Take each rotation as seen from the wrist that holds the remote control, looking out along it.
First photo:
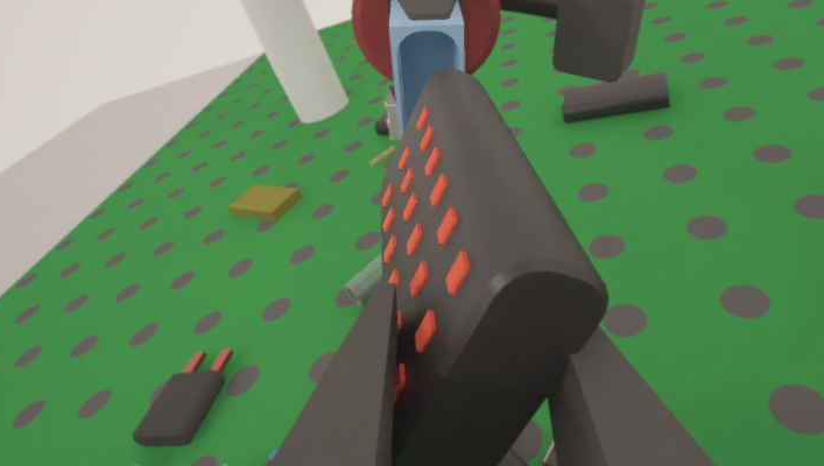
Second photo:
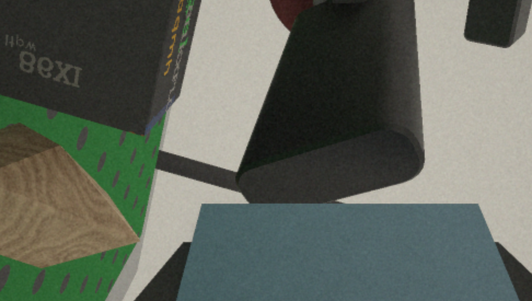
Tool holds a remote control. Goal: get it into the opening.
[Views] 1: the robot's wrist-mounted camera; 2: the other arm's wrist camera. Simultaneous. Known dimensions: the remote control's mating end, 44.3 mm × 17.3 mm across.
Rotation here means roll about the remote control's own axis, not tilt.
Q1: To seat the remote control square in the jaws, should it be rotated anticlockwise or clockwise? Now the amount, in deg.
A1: 24° anticlockwise
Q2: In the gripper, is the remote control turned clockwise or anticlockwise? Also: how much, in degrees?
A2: 24° clockwise
